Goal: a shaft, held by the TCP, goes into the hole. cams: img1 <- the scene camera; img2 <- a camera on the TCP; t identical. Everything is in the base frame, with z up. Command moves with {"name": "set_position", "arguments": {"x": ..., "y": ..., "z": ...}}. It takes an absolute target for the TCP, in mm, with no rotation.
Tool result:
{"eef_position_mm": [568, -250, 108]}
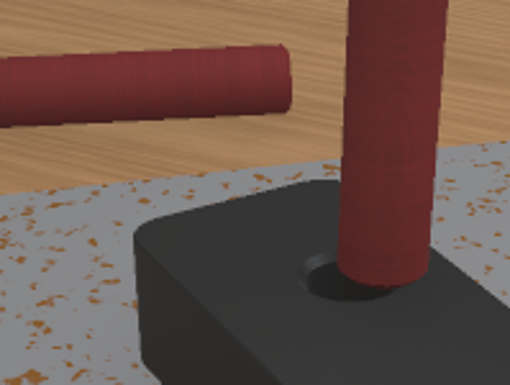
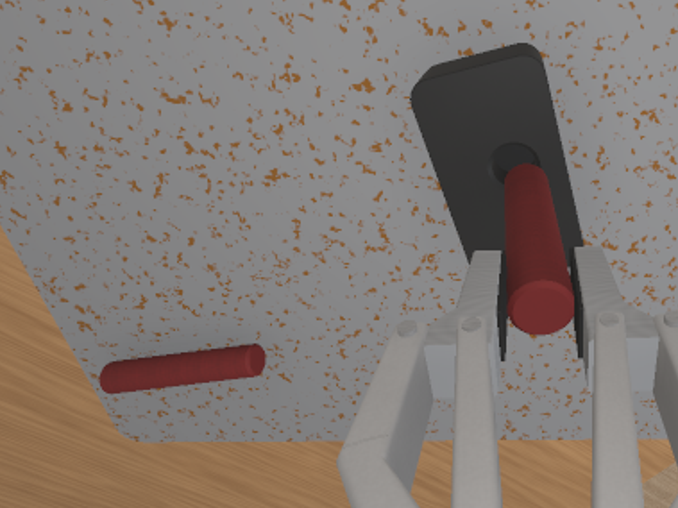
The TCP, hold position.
{"name": "set_position", "arguments": {"x": 568, "y": -250, "z": 108}}
